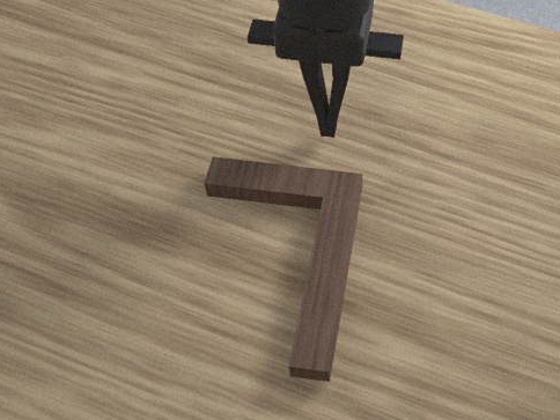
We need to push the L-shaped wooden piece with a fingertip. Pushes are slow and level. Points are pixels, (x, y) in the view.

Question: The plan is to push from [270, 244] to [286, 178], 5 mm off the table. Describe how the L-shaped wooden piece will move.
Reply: It slides, and turns clockwise by about 5° (seen from above).
